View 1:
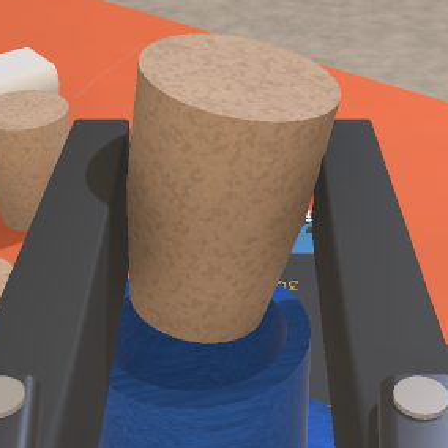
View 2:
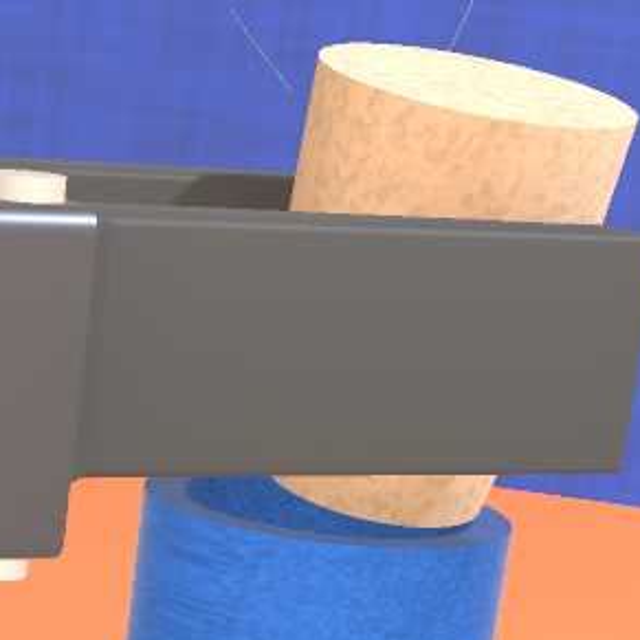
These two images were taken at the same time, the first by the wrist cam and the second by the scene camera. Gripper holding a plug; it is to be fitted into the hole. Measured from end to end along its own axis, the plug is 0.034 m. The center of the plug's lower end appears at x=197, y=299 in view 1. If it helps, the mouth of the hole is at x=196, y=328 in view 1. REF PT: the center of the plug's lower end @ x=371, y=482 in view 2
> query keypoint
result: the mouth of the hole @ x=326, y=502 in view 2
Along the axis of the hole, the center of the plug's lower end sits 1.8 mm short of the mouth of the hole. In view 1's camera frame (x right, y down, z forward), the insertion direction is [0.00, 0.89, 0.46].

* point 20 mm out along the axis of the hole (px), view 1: x=192, y=199
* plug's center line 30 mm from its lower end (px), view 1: x=235, y=102
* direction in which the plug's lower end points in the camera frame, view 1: [-0.18, 0.88, 0.43]
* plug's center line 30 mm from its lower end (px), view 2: x=464, y=132
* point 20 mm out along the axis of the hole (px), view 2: x=359, y=264
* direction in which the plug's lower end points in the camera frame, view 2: [-0.15, 0.89, 0.43]
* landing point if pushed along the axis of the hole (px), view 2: x=368, y=503
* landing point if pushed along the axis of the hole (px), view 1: x=197, y=309

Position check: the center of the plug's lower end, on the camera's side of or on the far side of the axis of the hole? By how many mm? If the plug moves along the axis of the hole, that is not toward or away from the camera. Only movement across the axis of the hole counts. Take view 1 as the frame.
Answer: far side, 4 mm

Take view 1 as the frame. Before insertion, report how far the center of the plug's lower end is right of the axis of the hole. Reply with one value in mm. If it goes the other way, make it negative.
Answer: 0

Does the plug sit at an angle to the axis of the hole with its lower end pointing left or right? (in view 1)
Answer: left

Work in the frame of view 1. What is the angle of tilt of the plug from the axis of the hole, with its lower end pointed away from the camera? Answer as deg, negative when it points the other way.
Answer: 0

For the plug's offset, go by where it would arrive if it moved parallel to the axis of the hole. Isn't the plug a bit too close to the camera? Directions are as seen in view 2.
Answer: No
